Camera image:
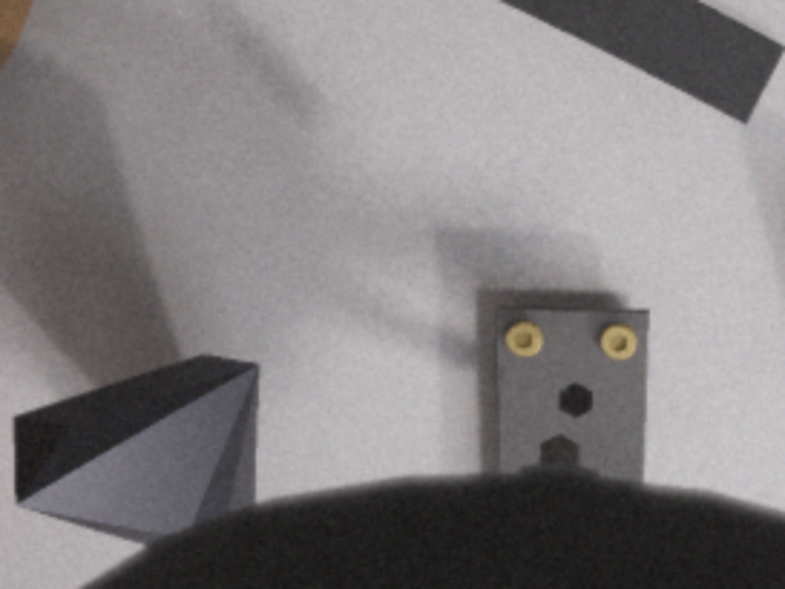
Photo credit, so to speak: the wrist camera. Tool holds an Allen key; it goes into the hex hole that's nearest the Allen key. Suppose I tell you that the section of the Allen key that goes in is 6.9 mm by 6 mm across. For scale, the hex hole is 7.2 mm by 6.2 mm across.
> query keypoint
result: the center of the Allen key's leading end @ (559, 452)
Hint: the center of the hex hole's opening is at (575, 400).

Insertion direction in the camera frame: [0.06, -0.17, 0.98]

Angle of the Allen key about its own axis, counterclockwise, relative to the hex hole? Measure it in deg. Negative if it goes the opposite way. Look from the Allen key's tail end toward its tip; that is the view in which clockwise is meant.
-2

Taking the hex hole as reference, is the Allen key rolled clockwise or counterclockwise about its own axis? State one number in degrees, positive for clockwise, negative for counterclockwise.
+2
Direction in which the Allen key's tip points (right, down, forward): [-0.01, -0.17, 0.98]

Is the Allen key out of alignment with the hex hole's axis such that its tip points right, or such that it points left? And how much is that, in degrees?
4 deg left
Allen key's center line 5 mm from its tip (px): (559, 464)
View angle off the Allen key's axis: 21 deg
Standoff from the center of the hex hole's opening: 0.0246 m

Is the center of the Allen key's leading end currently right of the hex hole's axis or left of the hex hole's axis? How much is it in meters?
0.0003 m left
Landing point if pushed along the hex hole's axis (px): (571, 406)

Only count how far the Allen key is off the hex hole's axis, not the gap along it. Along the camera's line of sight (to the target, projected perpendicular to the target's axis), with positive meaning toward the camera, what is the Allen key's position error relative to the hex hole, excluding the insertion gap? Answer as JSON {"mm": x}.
{"mm": -1.4}

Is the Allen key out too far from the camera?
Yes
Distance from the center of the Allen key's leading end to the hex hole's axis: 0.0014 m
